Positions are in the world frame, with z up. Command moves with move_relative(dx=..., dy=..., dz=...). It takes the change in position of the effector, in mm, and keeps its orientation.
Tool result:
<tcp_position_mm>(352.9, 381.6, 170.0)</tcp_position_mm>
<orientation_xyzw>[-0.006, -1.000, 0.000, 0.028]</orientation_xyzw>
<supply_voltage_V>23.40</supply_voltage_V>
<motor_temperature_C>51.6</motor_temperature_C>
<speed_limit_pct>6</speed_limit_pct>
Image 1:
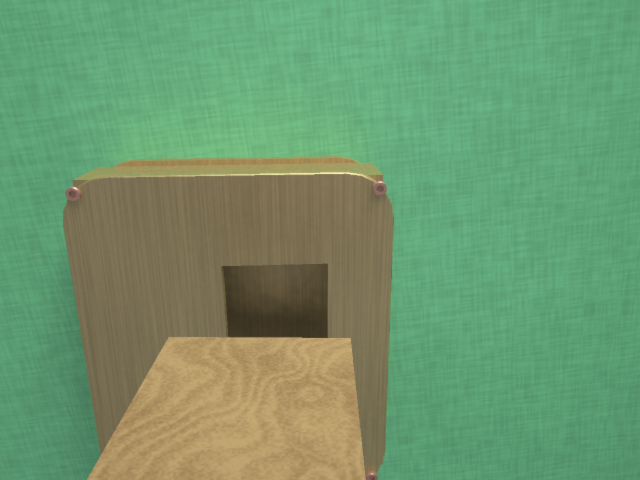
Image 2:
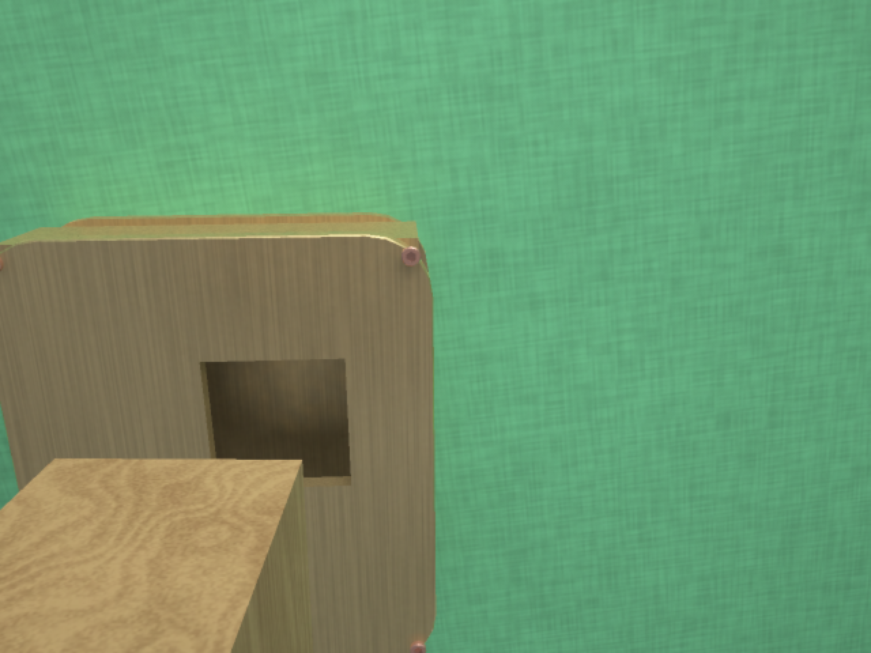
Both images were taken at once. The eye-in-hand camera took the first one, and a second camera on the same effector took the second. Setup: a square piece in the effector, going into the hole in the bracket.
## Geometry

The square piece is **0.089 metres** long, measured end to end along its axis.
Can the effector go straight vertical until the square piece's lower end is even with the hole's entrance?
move_relative(dx=0.0, dy=0.0, dz=-76.8)
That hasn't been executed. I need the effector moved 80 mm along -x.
move_relative(dx=-80.0, dy=0.0, dz=0.0)
